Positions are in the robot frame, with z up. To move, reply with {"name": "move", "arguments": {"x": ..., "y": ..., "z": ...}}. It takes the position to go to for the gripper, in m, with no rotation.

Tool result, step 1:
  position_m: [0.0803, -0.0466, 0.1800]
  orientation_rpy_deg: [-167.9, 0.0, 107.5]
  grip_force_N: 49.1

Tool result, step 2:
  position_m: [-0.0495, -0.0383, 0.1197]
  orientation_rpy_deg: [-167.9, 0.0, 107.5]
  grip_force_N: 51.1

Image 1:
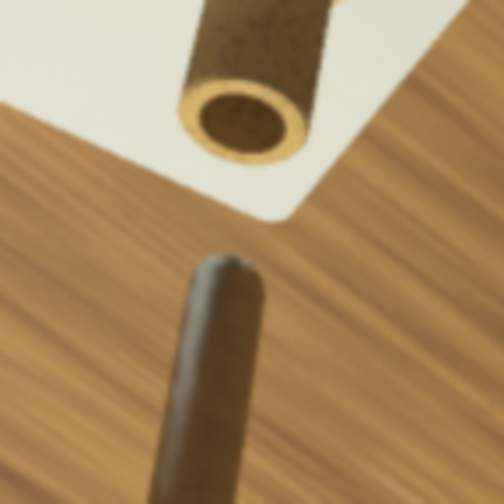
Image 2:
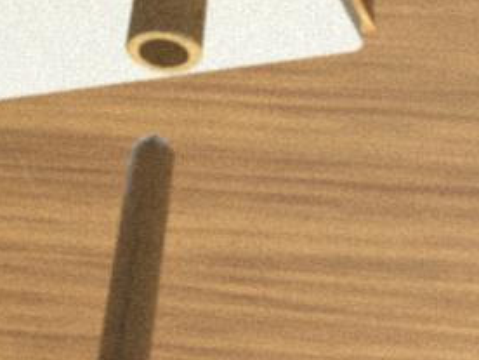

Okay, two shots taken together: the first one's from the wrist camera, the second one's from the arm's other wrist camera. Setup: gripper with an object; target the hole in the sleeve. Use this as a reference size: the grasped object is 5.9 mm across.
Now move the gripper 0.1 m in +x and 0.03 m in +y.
{"name": "move", "arguments": {"x": 0.0505, "y": -0.0083, "z": 0.1197}}
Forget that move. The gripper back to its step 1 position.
{"name": "move", "arguments": {"x": 0.0803, "y": -0.0466, "z": 0.1800}}
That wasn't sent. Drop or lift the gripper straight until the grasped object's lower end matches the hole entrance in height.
{"name": "move", "arguments": {"x": -0.0495, "y": -0.0383, "z": 0.1055}}
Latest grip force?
51.1 N
